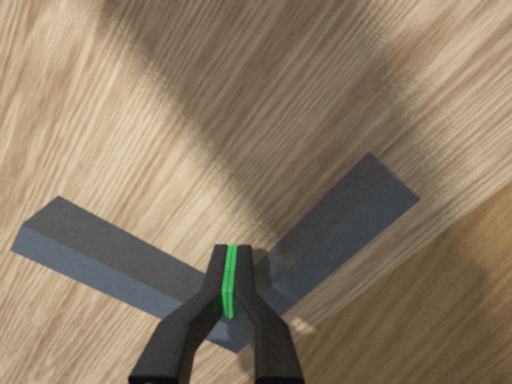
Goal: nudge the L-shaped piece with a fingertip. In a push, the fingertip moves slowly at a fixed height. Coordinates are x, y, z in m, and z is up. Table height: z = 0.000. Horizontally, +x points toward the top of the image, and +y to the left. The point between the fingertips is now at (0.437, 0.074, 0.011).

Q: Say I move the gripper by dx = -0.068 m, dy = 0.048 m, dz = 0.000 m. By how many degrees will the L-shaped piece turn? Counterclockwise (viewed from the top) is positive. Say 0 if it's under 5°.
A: 0

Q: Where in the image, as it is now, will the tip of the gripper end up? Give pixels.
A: (159, 342)

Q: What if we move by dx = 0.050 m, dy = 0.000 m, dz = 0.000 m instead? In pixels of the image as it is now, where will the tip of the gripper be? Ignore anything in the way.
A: (228, 165)

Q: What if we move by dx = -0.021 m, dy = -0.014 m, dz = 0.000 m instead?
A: (261, 287)
